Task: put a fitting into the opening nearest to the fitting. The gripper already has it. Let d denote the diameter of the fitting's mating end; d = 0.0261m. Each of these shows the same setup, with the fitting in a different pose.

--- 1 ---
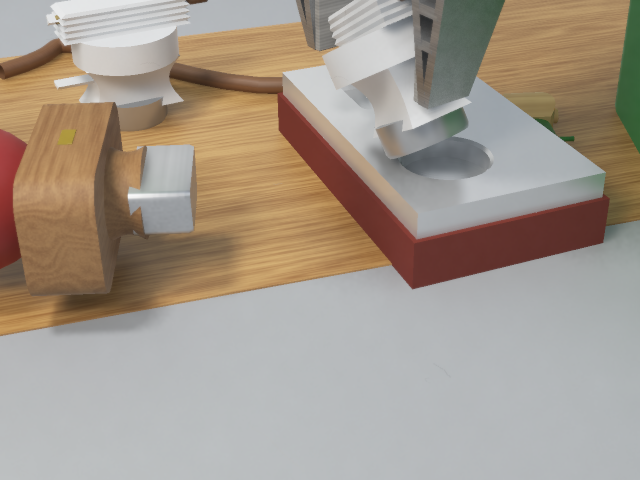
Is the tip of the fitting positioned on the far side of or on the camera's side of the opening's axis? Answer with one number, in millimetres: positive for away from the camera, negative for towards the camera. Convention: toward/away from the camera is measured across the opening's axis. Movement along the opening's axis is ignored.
-4.3

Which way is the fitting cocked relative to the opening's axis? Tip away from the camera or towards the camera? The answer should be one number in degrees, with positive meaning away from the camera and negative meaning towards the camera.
-21.1

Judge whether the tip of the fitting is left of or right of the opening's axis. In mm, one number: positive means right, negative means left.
-5.2
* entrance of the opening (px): (445, 157)

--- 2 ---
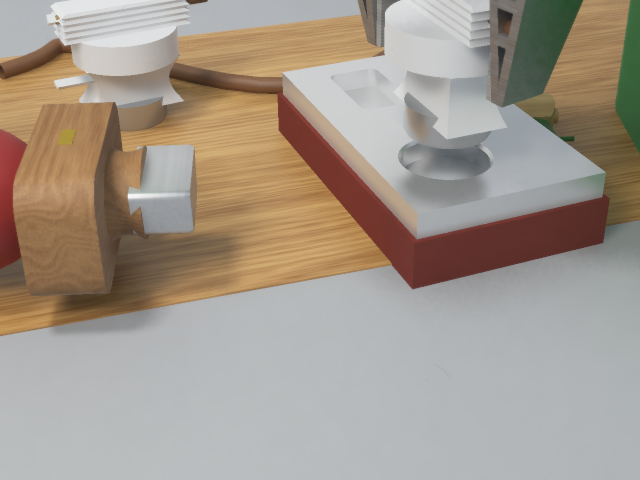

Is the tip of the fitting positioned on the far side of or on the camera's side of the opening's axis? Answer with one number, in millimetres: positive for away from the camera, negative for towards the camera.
0.0

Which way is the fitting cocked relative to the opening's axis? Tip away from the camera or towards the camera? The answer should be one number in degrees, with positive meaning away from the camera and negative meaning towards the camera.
0.0

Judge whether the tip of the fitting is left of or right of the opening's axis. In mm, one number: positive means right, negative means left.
0.0
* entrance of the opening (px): (445, 157)

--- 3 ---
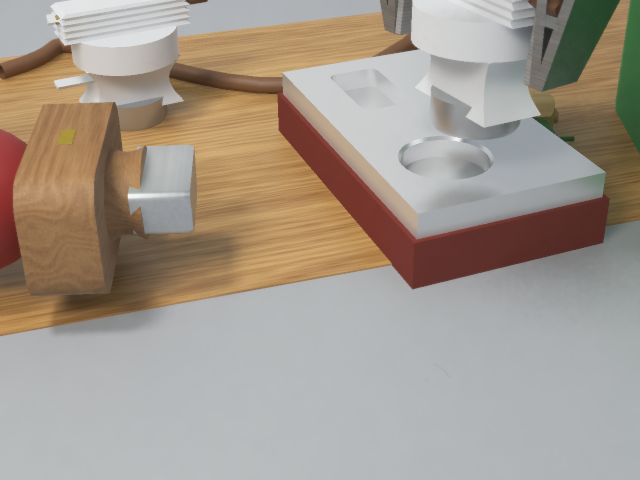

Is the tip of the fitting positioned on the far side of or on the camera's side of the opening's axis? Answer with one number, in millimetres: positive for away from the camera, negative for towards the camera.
-5.4

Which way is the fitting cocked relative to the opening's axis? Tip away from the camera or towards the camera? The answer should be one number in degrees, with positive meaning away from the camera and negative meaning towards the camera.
-3.3

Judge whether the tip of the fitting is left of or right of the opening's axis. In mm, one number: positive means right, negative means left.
7.7
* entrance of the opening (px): (445, 157)

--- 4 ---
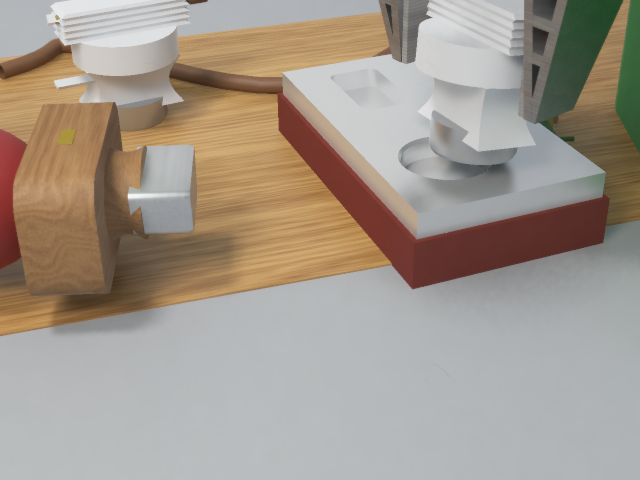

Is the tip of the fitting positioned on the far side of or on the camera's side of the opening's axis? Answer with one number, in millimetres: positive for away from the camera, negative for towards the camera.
-2.6

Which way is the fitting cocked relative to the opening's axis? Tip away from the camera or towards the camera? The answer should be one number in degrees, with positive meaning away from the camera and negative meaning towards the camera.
-6.7

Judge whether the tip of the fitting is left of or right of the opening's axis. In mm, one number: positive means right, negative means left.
7.7
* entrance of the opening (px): (445, 157)
